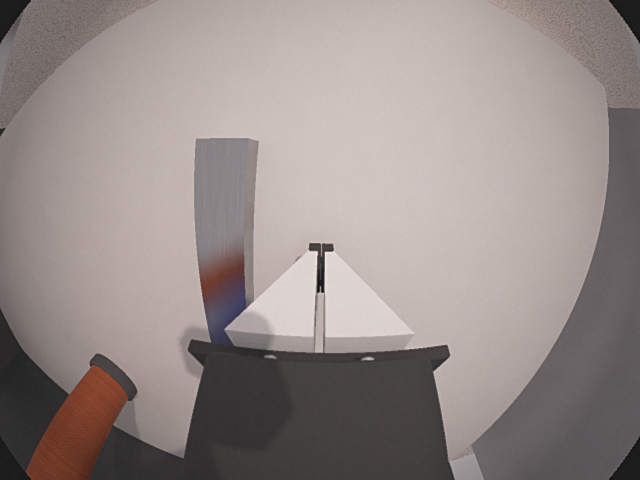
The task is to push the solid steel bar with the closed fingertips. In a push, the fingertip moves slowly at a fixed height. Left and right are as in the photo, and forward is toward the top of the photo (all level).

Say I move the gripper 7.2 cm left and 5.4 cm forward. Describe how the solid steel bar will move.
It slides, and turns counterclockwise by about 30° (seen from above).

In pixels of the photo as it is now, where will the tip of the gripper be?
(197, 167)

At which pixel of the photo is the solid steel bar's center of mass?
(226, 261)

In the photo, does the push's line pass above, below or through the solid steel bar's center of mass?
Above it
